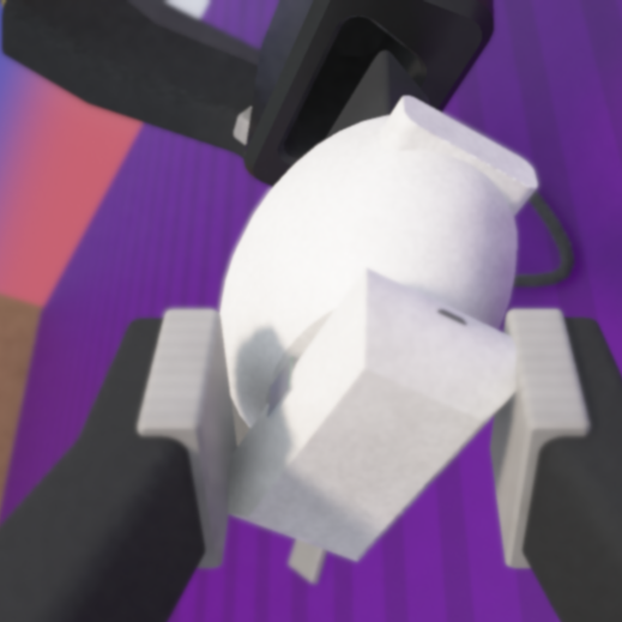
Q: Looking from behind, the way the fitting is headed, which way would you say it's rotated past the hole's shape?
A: Clockwise.

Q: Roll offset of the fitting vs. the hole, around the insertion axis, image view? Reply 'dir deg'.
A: cw 7

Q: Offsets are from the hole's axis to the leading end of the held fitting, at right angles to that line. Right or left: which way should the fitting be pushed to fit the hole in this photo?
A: It should be pushed to the left.

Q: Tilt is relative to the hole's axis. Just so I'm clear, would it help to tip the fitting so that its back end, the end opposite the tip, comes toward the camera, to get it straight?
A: No

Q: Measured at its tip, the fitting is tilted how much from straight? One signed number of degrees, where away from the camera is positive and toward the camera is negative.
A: +18°

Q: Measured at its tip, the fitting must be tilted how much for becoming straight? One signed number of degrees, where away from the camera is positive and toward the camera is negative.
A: -18°
